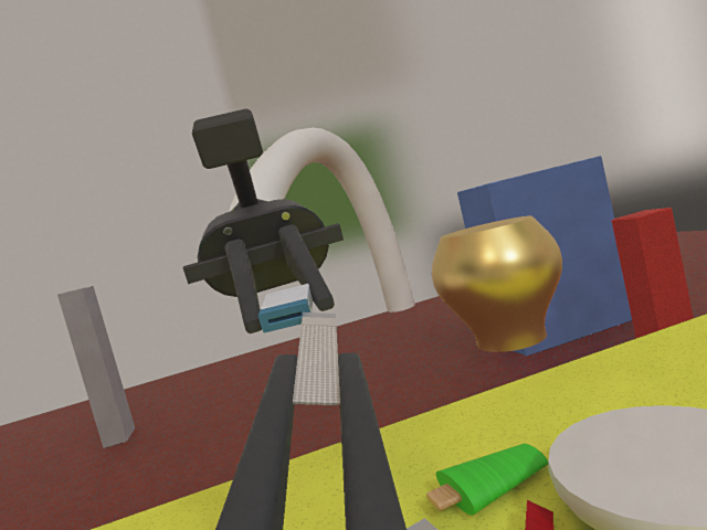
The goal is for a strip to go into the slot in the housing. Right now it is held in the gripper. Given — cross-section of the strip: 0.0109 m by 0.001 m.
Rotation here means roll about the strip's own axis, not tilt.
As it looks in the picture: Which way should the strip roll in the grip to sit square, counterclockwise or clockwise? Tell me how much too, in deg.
counterclockwise, 4°
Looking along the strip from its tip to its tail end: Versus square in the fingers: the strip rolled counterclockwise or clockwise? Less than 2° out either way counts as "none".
counterclockwise
